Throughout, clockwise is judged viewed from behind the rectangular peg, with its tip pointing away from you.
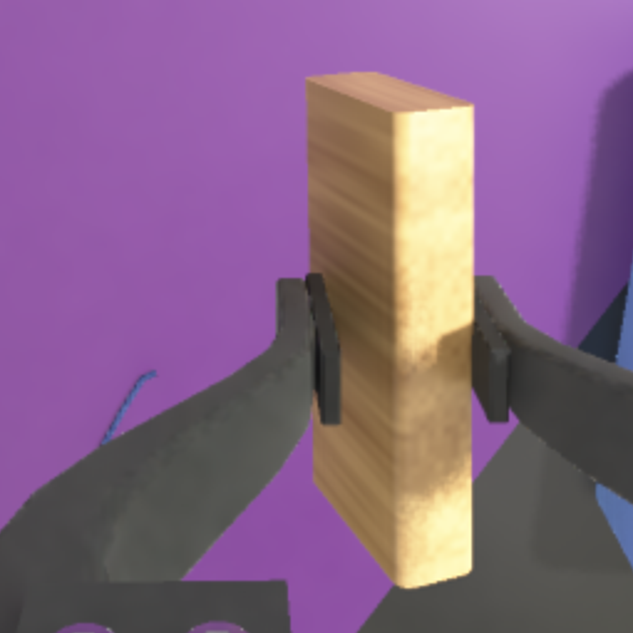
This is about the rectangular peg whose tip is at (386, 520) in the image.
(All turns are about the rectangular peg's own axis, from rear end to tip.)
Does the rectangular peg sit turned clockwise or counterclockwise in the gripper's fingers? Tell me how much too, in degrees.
counterclockwise, 19°
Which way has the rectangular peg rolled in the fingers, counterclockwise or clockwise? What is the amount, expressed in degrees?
counterclockwise, 19°
